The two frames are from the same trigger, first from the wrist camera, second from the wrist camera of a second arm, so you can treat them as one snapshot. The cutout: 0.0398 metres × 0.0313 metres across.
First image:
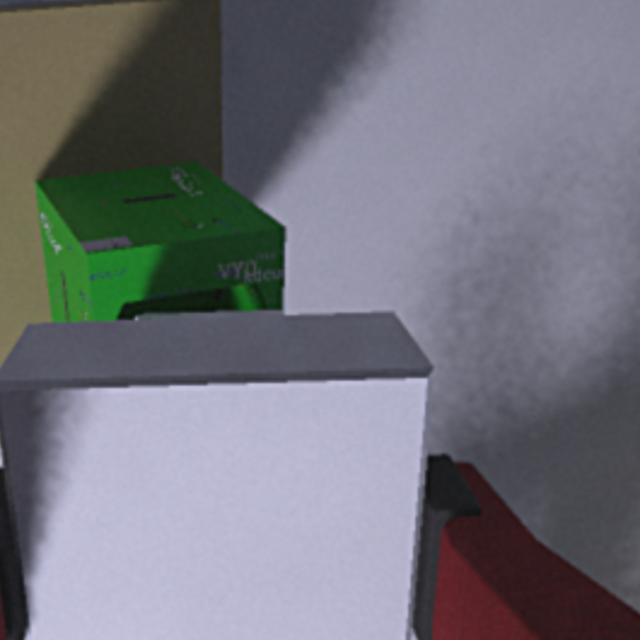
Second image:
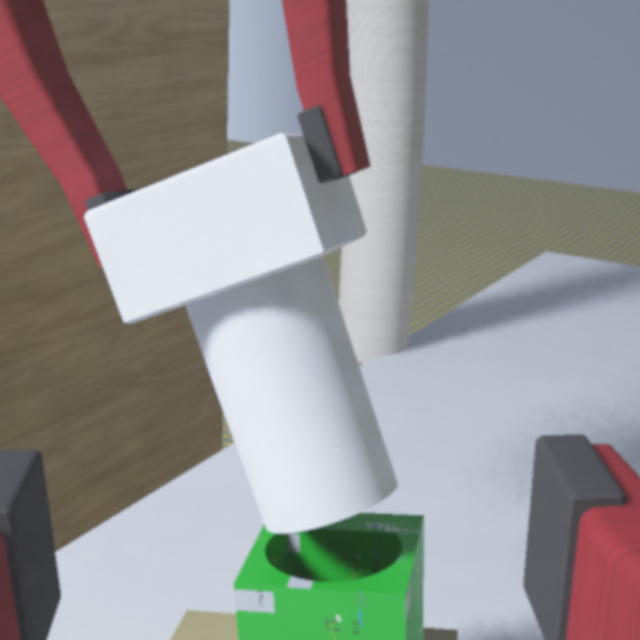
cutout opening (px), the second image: [333, 547]
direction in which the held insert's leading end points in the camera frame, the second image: [0.33, 0.92, 0.22]
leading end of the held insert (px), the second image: [331, 504]
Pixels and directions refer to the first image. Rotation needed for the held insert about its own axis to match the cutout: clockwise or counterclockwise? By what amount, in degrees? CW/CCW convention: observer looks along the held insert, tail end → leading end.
counterclockwise, 1.0°
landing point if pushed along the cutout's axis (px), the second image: [333, 547]
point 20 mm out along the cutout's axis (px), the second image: [330, 485]
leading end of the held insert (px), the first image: [210, 361]
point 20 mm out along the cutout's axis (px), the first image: [219, 372]
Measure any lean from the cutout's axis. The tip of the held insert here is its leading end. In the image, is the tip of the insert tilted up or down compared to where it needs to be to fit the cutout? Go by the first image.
down
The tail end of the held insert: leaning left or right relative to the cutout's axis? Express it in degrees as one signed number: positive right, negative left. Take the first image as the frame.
-18.4
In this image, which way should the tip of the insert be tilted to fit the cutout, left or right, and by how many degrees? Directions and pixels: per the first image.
Left, 18.4 degrees
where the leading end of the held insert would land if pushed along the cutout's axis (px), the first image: [192, 338]
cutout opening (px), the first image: [192, 338]
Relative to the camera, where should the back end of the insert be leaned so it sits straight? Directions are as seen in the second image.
Toward the camera
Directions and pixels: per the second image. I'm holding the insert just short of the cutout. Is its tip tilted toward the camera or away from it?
Toward the camera.
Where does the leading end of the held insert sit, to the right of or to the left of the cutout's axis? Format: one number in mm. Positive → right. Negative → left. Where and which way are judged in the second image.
0
